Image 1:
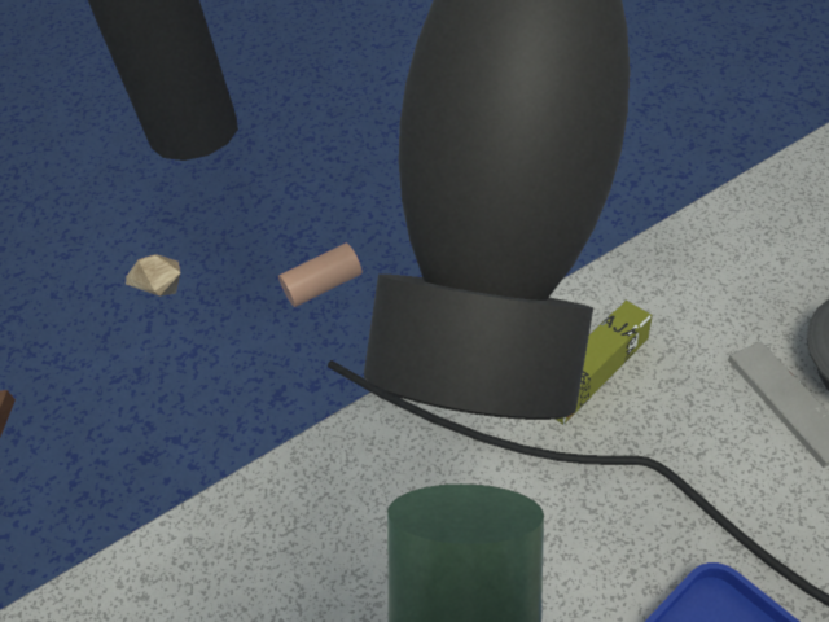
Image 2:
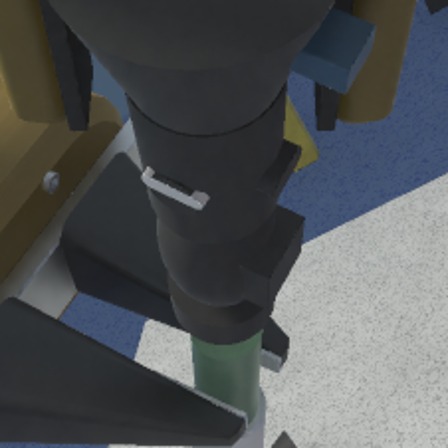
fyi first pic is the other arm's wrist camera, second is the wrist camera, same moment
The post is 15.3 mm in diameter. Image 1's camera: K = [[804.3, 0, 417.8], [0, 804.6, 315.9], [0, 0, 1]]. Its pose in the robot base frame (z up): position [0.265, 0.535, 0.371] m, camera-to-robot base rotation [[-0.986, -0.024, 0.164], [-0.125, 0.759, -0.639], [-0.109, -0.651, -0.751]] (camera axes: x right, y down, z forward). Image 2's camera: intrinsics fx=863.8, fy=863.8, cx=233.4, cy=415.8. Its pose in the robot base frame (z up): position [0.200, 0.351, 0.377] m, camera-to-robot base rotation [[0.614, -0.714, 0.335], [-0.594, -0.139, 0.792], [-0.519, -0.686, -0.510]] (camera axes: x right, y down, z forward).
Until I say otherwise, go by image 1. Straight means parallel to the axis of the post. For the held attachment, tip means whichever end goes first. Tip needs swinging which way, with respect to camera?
Away from the camera.

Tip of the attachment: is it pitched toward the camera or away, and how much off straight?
Toward, 4°

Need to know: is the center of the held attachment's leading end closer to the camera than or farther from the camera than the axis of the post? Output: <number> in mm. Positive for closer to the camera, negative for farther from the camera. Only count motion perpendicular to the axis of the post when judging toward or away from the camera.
0

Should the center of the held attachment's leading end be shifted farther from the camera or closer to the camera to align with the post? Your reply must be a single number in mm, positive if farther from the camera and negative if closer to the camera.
0
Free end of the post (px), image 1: [465, 510]
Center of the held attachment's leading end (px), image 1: [468, 392]
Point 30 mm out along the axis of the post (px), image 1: [468, 202]
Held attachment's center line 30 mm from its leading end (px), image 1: [519, 75]
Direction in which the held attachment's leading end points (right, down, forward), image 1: [-0.15, 0.98, 0.09]
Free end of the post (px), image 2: [226, 328]
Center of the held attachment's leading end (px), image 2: [223, 297]
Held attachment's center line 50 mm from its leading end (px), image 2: [211, 153]
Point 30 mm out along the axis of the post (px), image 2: [224, 241]
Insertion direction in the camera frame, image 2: [0.00, 0.42, 0.91]
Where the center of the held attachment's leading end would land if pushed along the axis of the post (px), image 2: [224, 328]
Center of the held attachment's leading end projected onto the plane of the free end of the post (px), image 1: [467, 512]
